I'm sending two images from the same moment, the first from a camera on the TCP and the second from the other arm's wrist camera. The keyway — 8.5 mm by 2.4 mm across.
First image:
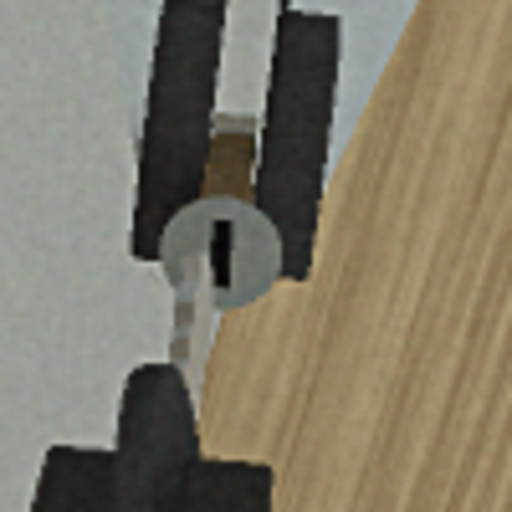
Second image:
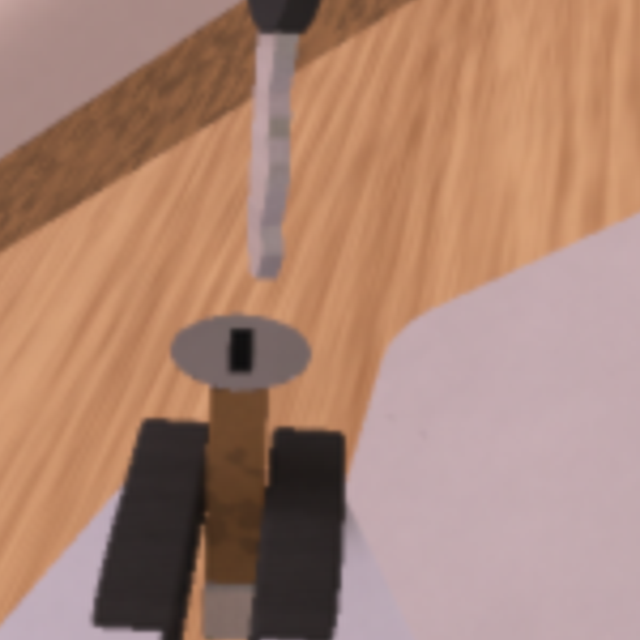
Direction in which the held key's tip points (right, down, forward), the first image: [0.10, -0.50, 0.86]
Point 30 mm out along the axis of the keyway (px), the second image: (252, 70)
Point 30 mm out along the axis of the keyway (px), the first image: (204, 379)
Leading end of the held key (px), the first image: (200, 263)
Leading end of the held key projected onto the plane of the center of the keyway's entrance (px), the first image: (206, 224)
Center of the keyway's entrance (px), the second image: (241, 350)
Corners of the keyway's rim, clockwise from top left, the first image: (212, 219), (233, 220), (229, 288), (208, 286)
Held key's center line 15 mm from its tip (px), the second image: (273, 120)
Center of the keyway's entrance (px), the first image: (220, 253)
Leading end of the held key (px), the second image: (263, 275)
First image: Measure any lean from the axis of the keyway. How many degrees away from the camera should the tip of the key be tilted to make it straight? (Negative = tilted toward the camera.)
13.8°
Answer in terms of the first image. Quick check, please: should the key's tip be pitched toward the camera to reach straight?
No
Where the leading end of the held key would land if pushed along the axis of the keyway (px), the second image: (259, 370)
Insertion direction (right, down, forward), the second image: [-0.04, 0.93, 0.37]
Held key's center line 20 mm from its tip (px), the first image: (181, 388)
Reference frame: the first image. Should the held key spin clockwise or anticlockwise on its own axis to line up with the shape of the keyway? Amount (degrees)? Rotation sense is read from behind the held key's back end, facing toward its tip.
12.0° clockwise
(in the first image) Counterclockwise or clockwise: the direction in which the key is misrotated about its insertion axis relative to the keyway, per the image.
counterclockwise
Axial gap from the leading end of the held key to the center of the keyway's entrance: 11 mm
